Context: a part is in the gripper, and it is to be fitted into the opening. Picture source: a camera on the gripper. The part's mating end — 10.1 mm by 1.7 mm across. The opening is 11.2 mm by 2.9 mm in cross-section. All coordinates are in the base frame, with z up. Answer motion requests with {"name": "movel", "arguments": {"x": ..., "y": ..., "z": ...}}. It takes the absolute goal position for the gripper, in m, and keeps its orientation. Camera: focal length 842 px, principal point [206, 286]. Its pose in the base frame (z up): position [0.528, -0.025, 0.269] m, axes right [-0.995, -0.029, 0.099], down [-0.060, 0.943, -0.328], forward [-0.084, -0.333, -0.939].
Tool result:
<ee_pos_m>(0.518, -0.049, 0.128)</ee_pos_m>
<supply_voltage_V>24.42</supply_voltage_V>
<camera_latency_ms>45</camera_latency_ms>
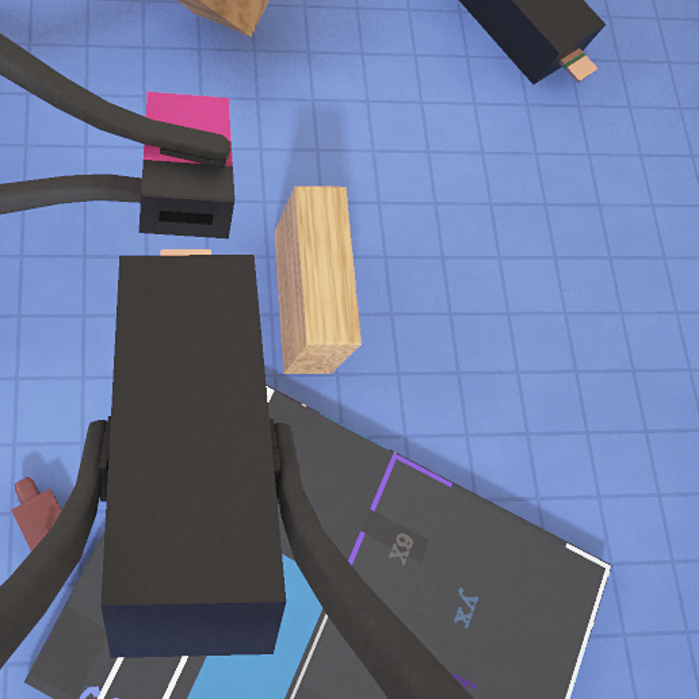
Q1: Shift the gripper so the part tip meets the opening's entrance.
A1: {"name": "movel", "arguments": {"x": 0.518, "y": -0.058, "z": 0.124}}
